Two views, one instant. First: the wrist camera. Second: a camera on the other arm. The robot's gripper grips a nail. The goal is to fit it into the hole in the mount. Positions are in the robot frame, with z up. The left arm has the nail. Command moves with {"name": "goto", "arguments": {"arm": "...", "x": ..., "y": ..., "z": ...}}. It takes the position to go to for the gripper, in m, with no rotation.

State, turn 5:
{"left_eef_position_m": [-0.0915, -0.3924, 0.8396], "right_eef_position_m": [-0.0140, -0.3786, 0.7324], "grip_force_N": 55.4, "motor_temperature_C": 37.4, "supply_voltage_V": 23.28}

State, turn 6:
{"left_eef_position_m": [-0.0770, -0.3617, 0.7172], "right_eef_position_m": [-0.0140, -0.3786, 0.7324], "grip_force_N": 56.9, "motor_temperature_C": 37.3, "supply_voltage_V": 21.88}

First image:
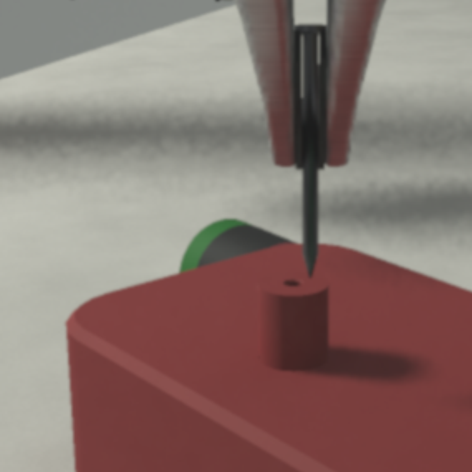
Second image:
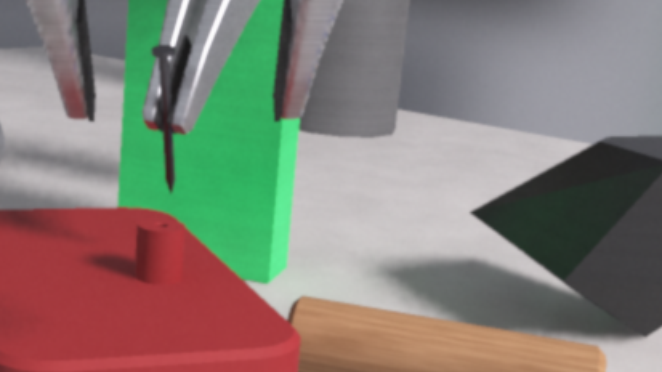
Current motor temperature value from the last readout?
37.3 C
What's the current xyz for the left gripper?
[-0.0770, -0.3617, 0.7172]
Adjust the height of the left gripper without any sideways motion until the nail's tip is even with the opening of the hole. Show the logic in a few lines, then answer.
Now at [-0.0770, -0.3617, 0.7172]
Move by [0.0000, 0.0000, -0.0044]
x: -0.0770 + 0.0000 = -0.0770
y: -0.3617 + 0.0000 = -0.3617
z: 0.7172 - 0.0044 = 0.7128
=> {"name": "goto", "arguments": {"arm": "left", "x": -0.0770, "y": -0.3617, "z": 0.7128}}
